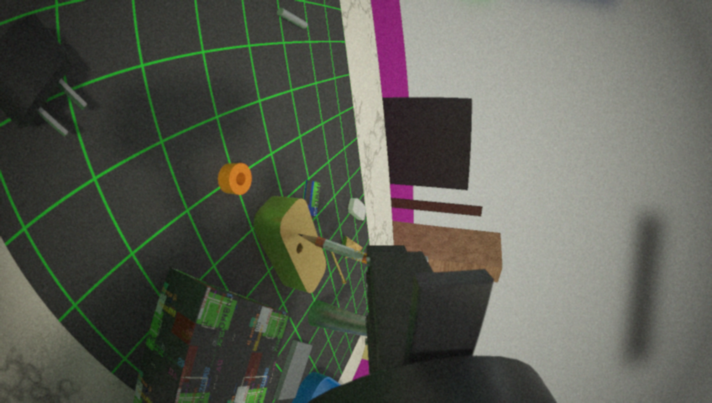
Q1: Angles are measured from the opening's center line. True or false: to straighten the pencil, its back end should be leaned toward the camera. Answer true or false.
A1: true

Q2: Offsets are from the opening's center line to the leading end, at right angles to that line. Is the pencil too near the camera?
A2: Yes

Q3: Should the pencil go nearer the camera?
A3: No

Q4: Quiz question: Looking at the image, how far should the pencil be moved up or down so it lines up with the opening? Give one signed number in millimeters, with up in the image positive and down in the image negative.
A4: -10.0 mm

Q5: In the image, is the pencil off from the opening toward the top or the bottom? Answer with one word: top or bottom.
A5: top

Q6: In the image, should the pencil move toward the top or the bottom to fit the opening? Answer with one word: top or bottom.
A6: bottom

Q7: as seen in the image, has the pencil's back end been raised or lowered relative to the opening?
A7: it's been lowered.

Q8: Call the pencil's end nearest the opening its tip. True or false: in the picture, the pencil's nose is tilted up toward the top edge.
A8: True

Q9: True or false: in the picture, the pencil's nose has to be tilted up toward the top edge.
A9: False
